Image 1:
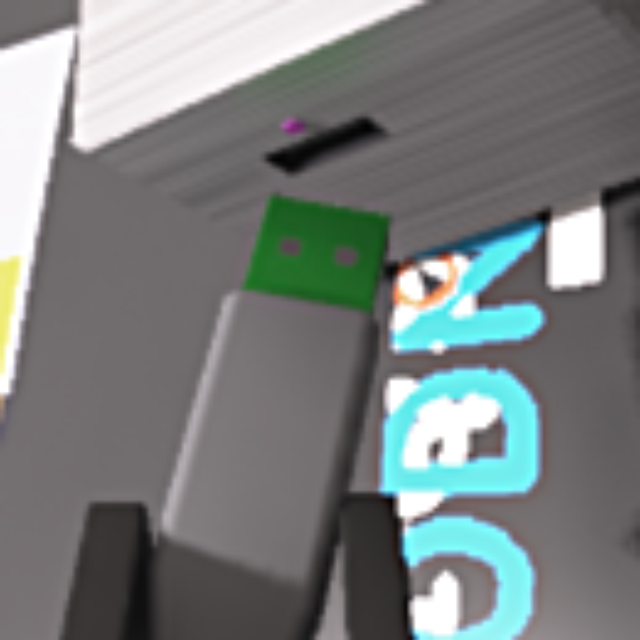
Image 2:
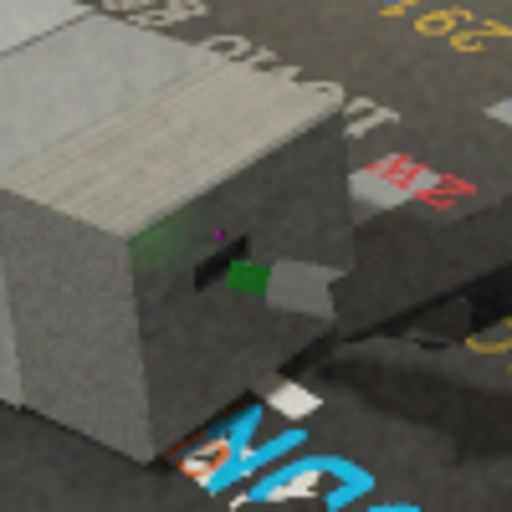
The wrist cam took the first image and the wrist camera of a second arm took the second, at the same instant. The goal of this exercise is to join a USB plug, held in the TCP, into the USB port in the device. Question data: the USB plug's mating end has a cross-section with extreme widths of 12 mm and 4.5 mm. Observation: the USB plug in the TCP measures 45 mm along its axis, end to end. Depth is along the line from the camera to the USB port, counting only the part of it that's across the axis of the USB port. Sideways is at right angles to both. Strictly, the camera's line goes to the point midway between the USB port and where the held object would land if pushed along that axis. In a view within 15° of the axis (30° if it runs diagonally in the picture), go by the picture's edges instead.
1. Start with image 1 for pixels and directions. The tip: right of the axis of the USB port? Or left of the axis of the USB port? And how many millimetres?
0.0 mm
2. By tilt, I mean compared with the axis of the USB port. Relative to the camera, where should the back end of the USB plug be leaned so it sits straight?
Away from the camera
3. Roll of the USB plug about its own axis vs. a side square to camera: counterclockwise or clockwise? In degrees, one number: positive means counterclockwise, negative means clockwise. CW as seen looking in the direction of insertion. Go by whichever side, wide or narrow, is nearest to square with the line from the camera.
+9
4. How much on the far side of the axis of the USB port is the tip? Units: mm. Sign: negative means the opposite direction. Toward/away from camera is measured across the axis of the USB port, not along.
+0.2
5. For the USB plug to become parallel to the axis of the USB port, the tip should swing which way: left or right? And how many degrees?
15 deg left
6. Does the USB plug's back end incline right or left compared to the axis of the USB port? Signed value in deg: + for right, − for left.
-15
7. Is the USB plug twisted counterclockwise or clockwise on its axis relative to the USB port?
clockwise
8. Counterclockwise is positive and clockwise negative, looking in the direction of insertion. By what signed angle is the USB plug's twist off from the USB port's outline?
-34°
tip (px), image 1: (330, 216)
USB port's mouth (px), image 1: (326, 147)
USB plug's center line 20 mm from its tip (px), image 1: (285, 397)
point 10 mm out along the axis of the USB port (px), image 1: (331, 237)
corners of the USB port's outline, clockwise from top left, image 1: (260, 157), (364, 115), (394, 136), (291, 176)
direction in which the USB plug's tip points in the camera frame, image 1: [0.16, -0.77, 0.62]
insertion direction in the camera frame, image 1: [-0.09, -0.86, 0.50]
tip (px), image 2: (256, 278)
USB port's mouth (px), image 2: (222, 263)
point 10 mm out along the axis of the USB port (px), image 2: (267, 281)
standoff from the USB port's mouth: 7.6 mm
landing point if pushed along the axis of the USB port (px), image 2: (222, 264)
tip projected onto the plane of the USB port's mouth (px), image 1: (327, 147)
